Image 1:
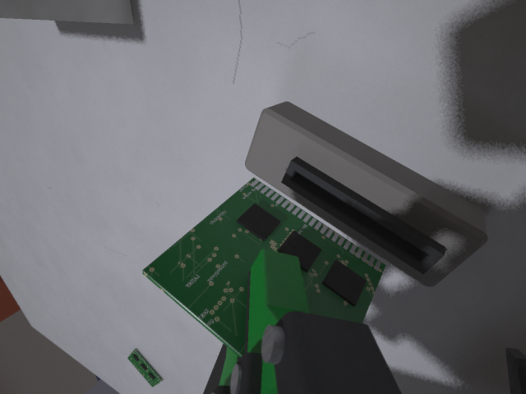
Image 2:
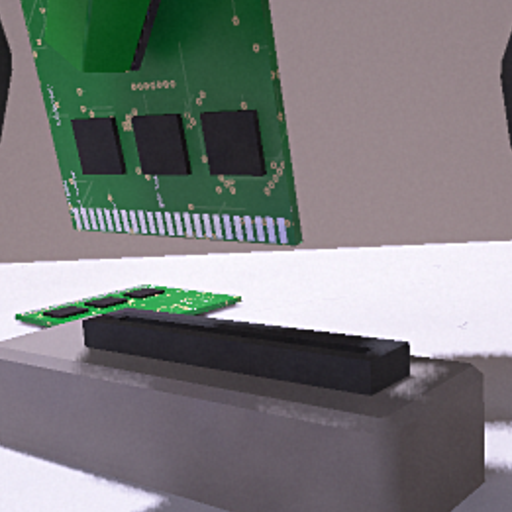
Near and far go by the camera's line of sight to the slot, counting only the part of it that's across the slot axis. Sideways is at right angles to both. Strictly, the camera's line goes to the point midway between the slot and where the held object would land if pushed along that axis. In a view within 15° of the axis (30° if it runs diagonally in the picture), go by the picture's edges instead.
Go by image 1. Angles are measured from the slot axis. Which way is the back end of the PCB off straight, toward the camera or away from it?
Away from the camera, by 9°.
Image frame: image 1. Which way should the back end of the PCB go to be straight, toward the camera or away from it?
Toward the camera, by 9°.
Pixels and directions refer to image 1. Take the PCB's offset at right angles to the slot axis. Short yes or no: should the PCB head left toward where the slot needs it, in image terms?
No
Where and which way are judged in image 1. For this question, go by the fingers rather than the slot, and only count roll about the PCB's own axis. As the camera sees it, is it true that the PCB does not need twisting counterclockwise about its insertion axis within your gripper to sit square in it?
Yes
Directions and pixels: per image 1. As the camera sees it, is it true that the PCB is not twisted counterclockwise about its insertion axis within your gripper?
No
